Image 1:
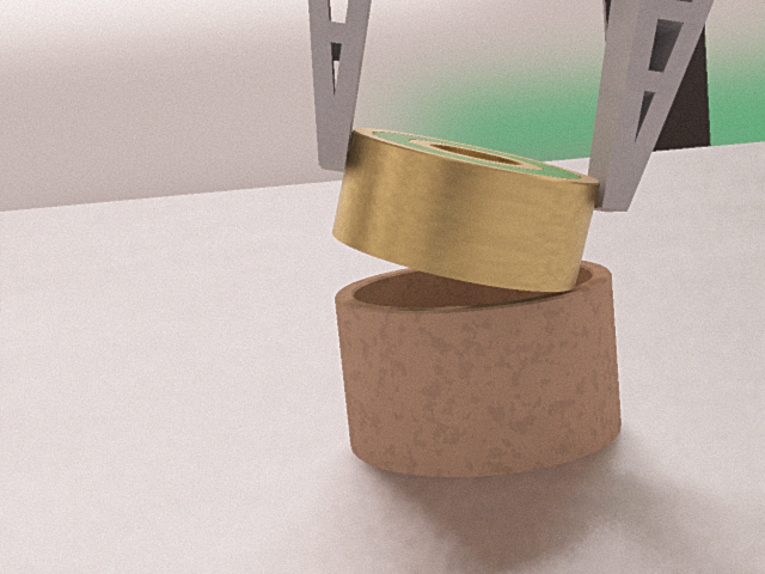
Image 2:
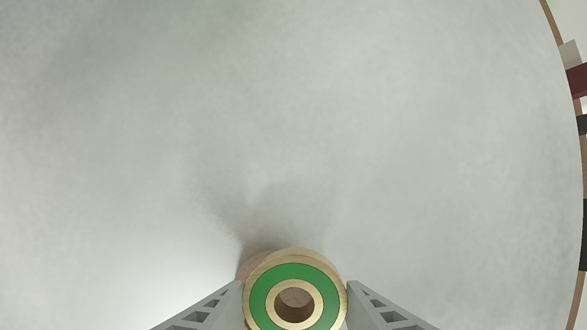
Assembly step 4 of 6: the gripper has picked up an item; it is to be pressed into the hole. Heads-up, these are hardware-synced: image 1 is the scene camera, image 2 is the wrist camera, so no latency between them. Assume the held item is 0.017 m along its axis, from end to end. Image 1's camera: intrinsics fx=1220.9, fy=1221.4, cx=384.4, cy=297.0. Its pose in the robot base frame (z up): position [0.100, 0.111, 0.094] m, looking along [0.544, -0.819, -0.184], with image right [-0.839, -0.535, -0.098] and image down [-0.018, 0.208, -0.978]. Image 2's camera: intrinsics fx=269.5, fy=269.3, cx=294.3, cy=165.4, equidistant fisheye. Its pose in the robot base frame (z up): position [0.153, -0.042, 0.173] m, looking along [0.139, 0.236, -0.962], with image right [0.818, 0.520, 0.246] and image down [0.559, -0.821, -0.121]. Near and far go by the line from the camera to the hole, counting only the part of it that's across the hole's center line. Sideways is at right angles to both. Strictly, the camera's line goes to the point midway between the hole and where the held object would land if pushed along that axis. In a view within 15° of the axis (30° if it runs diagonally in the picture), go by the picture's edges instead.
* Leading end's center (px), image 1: (453, 257)
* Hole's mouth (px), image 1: (471, 281)
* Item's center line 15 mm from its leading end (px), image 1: (473, 167)
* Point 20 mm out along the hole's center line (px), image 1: (461, 166)
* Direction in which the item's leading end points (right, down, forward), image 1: [-0.20, 0.96, 0.20]
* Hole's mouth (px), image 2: (286, 308)
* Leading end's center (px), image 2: (296, 291)
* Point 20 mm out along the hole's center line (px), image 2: (297, 326)
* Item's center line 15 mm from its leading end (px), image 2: (294, 303)
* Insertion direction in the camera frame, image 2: [-0.25, 0.12, 0.96]
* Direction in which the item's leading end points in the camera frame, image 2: [0.05, 0.14, 0.99]
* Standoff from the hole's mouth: 6.2 mm
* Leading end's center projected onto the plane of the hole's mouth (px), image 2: (293, 287)
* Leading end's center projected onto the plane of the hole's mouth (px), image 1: (456, 294)
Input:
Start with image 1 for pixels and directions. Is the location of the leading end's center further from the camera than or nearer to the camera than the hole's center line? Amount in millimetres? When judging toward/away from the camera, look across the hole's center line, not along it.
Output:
Nearer, 10.7 mm
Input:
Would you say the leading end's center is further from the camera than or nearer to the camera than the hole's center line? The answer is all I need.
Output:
Nearer
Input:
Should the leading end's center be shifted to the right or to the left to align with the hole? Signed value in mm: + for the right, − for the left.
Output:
+2.7
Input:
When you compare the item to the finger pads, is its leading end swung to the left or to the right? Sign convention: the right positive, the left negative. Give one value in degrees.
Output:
-3
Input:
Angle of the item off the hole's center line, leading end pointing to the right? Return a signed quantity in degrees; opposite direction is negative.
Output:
-17
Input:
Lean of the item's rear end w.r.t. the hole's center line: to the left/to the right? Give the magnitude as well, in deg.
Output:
Right, 17 degrees
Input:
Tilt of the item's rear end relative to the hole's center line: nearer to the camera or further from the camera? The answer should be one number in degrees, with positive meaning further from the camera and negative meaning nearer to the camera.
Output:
0
